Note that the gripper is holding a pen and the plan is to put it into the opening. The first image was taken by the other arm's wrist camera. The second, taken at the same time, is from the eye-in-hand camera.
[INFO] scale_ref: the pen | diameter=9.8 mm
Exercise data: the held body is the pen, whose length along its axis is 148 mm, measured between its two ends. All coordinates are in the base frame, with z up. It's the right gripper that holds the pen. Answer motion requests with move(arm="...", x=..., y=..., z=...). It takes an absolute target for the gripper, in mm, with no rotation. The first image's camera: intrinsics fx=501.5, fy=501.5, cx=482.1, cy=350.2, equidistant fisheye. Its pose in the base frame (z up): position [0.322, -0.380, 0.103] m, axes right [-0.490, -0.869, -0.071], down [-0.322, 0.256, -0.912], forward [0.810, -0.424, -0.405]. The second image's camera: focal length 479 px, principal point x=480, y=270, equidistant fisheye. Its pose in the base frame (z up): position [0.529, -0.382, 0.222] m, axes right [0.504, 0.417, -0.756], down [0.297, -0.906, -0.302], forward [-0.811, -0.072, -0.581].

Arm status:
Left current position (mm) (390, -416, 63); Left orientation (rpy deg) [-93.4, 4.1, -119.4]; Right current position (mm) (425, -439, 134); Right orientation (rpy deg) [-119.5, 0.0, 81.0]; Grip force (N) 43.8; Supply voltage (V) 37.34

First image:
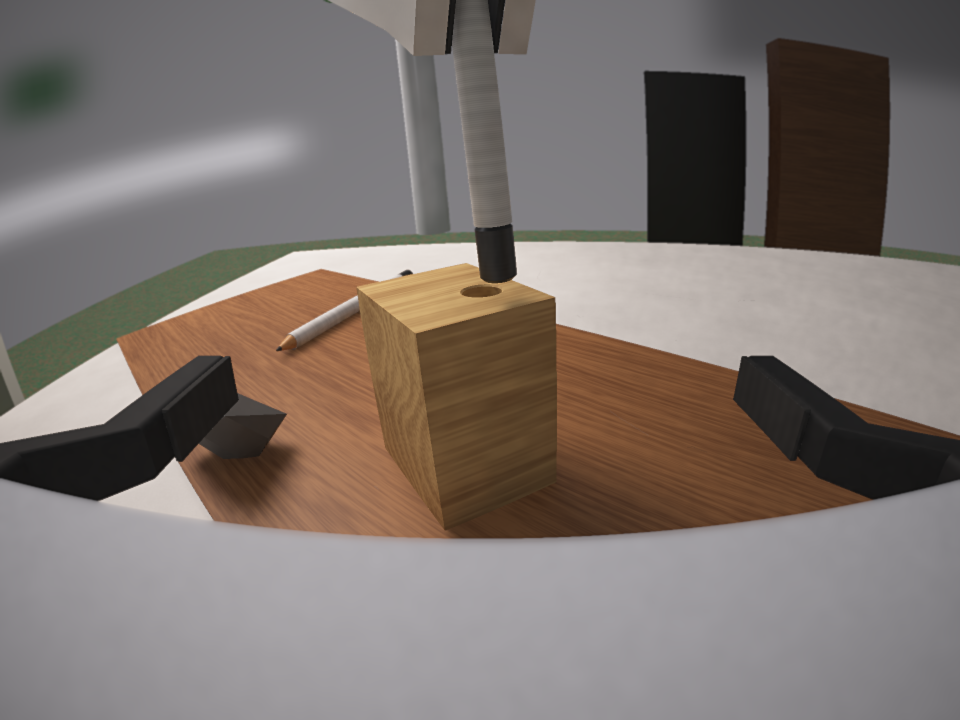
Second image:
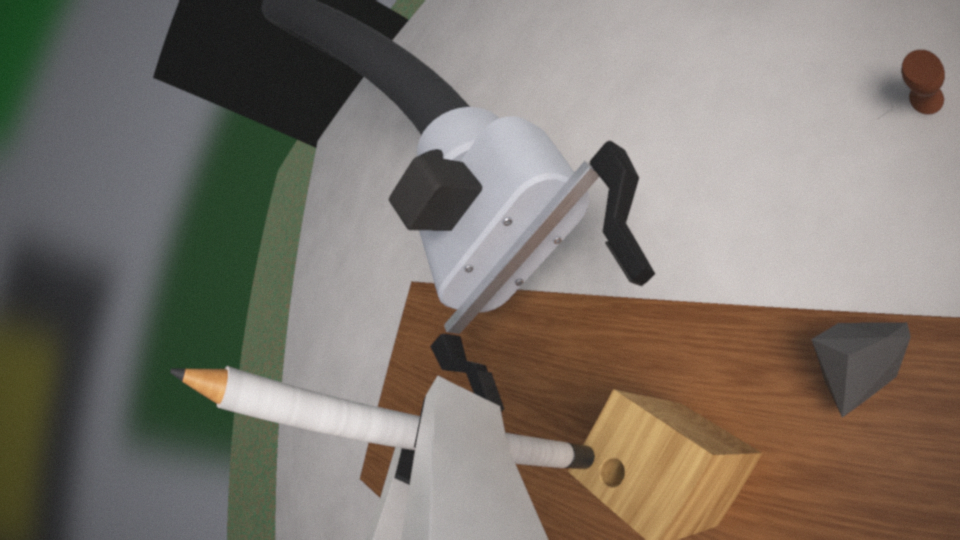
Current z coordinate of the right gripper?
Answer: 134 mm

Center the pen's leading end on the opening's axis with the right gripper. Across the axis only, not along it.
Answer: move(arm="right", x=435, y=-439, z=134)

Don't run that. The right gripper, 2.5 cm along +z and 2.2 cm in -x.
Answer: move(arm="right", x=403, y=-439, z=159)
